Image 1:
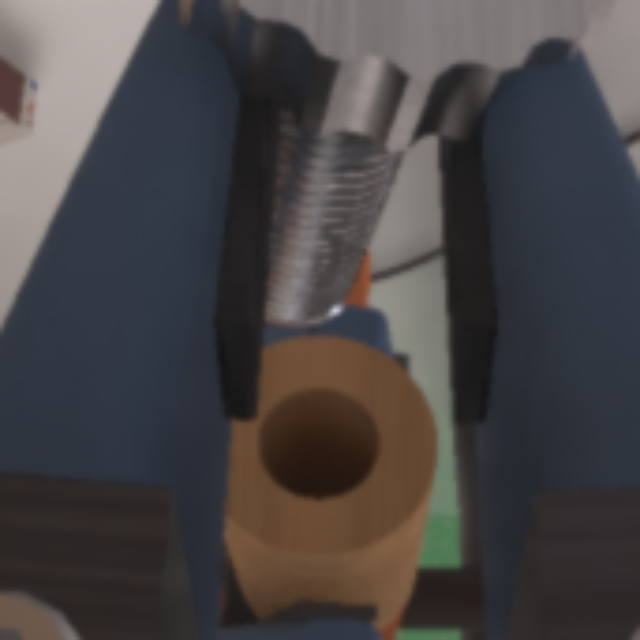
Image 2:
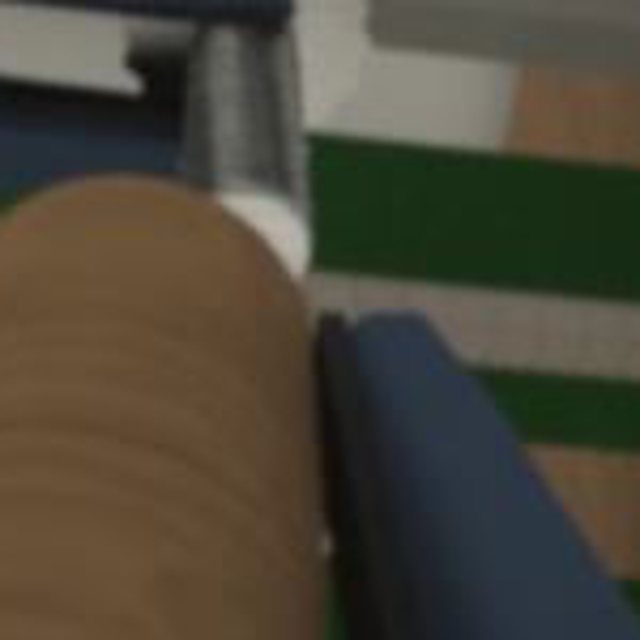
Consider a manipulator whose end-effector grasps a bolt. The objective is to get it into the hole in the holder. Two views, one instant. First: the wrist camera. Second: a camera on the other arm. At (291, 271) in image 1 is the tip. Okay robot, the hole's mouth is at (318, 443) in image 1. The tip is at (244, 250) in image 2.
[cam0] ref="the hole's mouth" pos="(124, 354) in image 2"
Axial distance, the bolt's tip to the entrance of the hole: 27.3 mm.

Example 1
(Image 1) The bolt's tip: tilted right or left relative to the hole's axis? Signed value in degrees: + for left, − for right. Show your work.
Tip at (291, 271)
30 mm back along its center line: (339, 109)
If it were straight, that would be at (278, 99)
The difference has a component of 60.0 px right
At about 13.37 px/mm, that's 60.0 / 13.37 = 4.5 mm
Its rear end leans asin(4.5 / 30) = 9° that way, so its tip points left
=> 9

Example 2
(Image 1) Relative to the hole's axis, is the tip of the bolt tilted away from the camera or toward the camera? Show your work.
If it were straight, the bolt would be seen about 26° from end-on
It's seen about 25° from end-on
Its rear end leans 26 - 25 = 1° toward the camera, so its tip points away from the camera
=> Away

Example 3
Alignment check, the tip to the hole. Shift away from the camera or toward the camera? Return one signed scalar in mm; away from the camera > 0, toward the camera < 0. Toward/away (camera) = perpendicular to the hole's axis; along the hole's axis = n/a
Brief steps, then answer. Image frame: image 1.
Image 1: tip at (291, 271), hole at (318, 443)
Image 2: tip at (244, 250), hole at (124, 354)
Let g be the gap along the axis, d the offset away from image 1's camera, and s the offset to the right in image 1
s ≈ -1.5 mm
In image 1 it looks 16.2 mm out along the axis: 0.31 g + 0.95 d + 0.01 s = 16.2
In image 2 it looks 10.6 mm out along the axis: 0.42 g + 0.06 d + 0.91 s = 10.6
Solving: g = 27.3 mm, d = 8.2 mm
=> -8.2

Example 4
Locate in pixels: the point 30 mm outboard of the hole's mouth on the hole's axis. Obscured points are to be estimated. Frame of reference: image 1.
(312, 338)

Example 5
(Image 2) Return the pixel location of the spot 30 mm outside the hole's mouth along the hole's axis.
(154, 210)

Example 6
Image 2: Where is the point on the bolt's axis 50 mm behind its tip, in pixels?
(245, 34)

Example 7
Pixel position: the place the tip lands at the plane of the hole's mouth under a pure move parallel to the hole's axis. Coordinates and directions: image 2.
(238, 390)

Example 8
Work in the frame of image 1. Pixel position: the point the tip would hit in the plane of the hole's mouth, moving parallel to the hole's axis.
(300, 375)
